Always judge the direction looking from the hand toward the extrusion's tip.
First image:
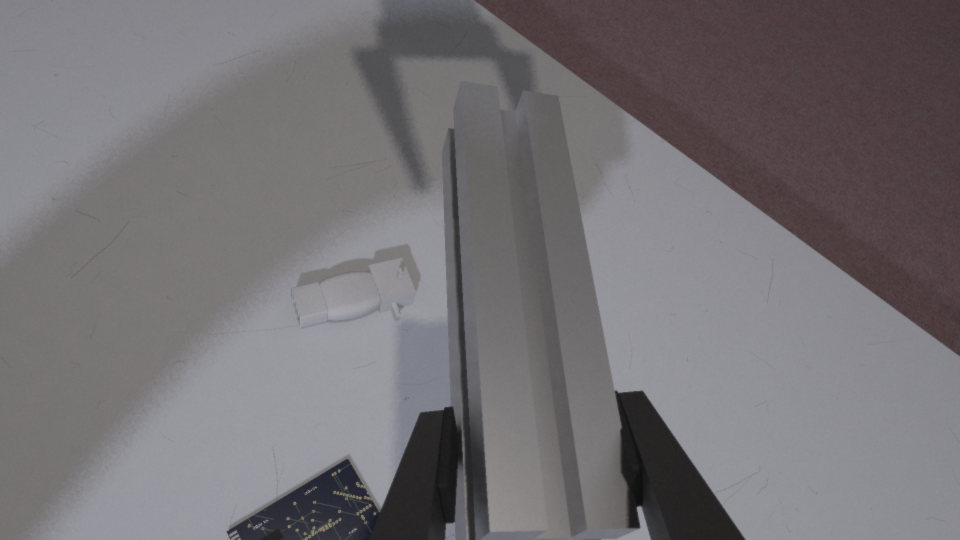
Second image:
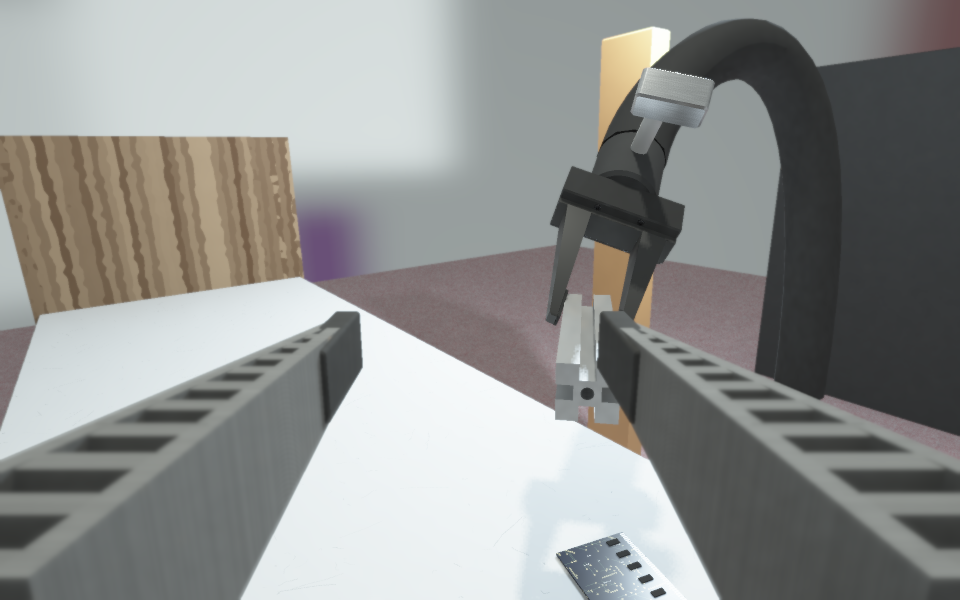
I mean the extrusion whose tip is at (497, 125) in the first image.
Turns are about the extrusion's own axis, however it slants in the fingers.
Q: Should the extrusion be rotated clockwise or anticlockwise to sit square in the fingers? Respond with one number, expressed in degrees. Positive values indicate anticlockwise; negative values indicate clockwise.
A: 19.8
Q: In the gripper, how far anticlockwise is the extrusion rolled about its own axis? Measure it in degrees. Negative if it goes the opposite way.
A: -19.8
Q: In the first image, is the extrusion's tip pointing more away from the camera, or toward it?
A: away
